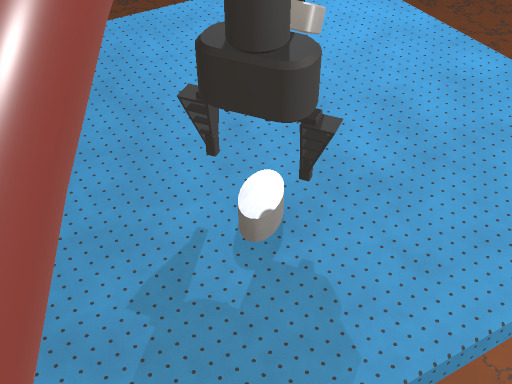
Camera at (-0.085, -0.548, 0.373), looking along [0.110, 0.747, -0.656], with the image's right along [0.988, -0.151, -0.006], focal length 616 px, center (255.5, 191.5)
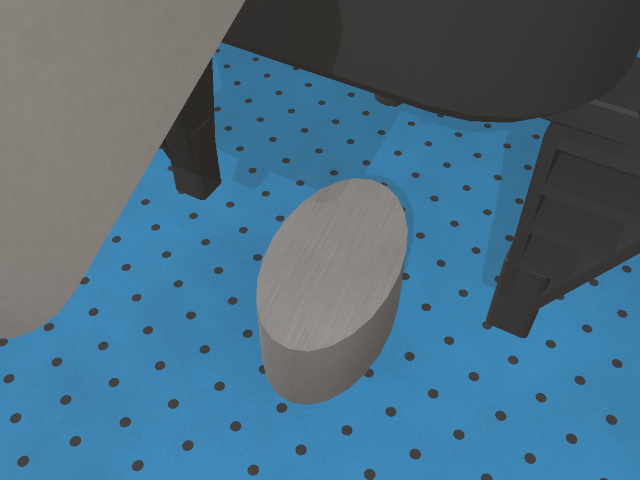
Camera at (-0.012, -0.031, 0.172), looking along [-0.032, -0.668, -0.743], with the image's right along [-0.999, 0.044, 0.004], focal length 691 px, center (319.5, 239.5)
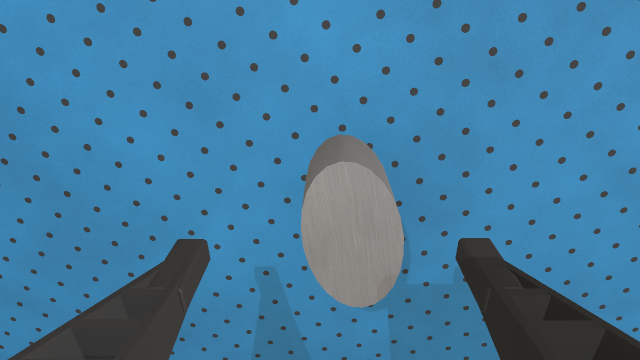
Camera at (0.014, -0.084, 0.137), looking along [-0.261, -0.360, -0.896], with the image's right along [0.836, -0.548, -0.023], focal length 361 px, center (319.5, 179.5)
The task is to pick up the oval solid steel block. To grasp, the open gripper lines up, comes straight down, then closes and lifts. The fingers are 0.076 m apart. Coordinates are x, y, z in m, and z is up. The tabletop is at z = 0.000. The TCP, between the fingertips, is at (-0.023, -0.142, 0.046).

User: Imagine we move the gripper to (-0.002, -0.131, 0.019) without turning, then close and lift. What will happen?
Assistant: It slips out as the fingers close.

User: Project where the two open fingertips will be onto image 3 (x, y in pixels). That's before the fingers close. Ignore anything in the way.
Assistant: (255, 153) and (473, 151)

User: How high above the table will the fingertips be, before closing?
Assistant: 0.019 m

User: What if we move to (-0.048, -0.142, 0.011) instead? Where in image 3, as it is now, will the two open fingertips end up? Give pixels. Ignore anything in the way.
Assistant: (188, 223) and (371, 222)

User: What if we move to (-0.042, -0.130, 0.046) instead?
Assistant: (136, 249) and (380, 248)
